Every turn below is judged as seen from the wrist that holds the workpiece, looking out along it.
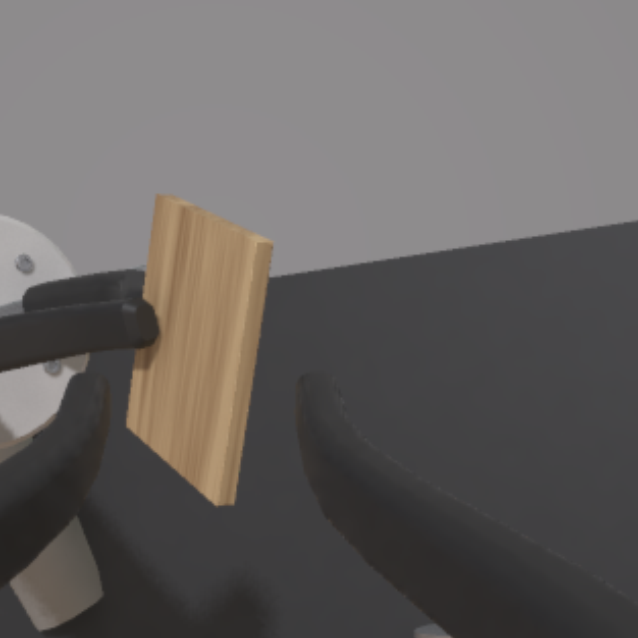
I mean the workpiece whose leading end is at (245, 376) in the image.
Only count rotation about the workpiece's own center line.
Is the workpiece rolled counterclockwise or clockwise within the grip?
Counterclockwise
